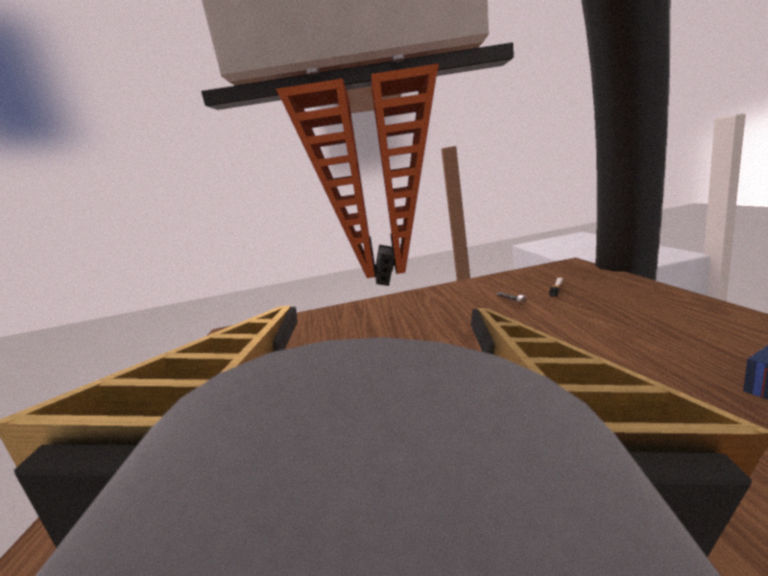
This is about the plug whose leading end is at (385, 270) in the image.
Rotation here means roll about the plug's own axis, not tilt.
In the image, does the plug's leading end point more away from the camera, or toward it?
Toward
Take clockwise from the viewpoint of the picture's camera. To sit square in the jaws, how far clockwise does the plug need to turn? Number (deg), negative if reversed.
-18
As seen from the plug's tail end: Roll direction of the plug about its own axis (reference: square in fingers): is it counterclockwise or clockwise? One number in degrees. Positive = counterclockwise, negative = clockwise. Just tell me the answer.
18
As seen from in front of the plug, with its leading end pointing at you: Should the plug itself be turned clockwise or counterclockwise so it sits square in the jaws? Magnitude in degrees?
18 degrees counterclockwise
